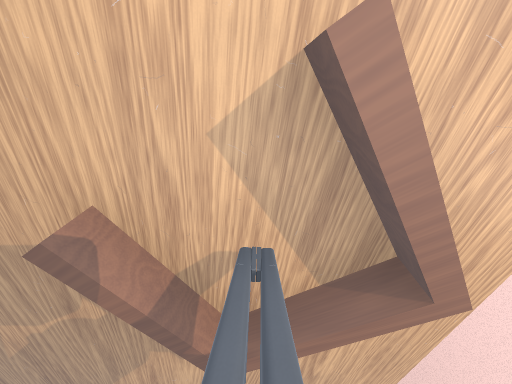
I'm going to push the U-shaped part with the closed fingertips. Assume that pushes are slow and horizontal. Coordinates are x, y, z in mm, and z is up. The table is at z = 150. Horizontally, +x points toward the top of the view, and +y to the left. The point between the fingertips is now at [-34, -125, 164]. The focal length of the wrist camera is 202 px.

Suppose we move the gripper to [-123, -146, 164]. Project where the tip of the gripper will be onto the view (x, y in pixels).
[284, 338]

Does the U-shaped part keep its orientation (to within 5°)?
Yes
